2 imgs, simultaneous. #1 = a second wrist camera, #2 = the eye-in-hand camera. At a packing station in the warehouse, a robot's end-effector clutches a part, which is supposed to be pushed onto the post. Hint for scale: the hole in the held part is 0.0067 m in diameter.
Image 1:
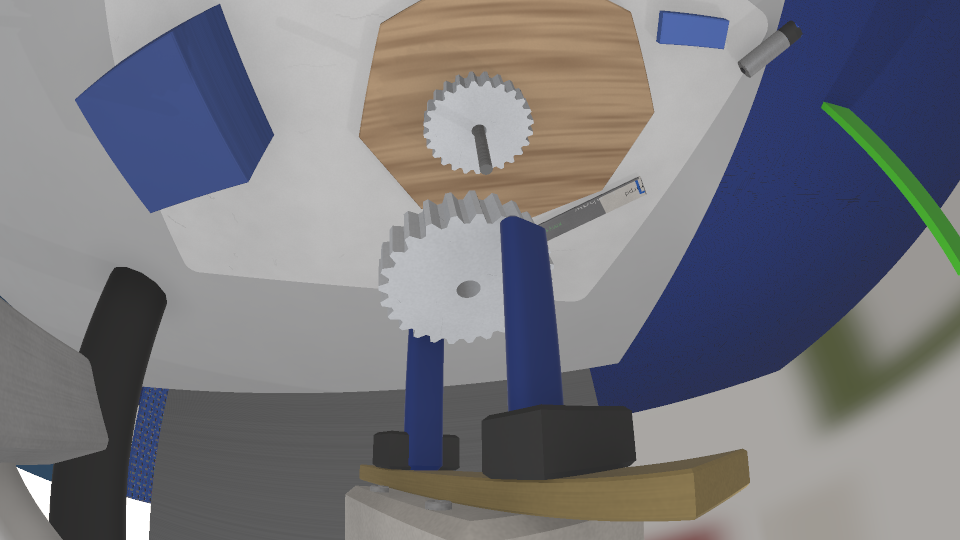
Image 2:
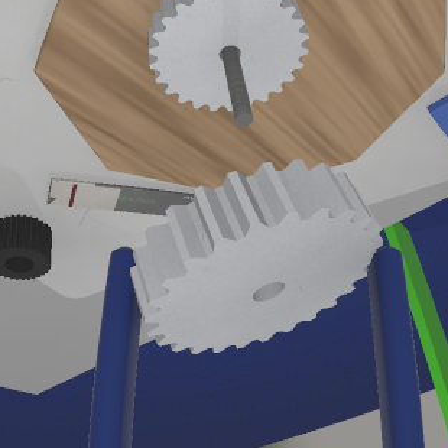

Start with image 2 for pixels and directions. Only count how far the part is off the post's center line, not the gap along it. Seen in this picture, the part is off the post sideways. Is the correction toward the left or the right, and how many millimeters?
Toward the right, 4.7 mm

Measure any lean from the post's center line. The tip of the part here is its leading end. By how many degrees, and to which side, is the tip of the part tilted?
11.1° to the left

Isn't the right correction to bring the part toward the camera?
No

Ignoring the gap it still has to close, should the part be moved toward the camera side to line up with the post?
No
